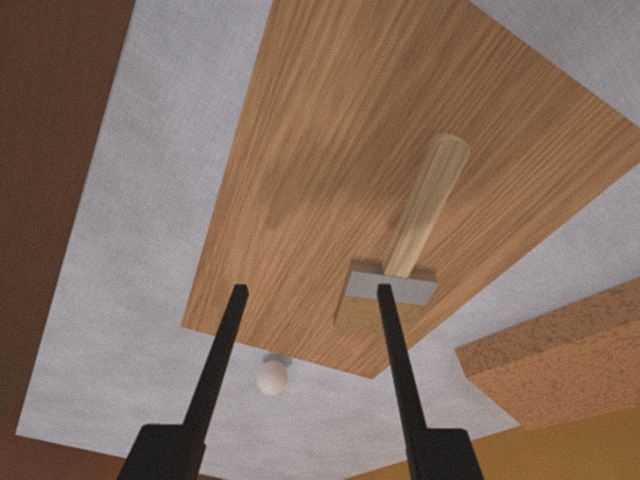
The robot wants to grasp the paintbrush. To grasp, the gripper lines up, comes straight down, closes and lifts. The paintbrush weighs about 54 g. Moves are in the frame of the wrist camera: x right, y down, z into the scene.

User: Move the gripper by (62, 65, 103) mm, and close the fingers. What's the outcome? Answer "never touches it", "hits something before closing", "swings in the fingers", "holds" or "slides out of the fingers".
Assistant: never touches it

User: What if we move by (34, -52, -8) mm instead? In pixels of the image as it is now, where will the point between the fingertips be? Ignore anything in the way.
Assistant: (372, 195)

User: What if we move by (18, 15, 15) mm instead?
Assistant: (340, 307)

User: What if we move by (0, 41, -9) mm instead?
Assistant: (311, 366)

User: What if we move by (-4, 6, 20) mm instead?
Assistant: (307, 292)

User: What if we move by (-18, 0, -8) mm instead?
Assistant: (278, 290)

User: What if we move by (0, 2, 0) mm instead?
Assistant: (312, 291)

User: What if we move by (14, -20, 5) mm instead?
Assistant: (336, 253)

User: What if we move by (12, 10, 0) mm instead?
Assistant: (332, 304)
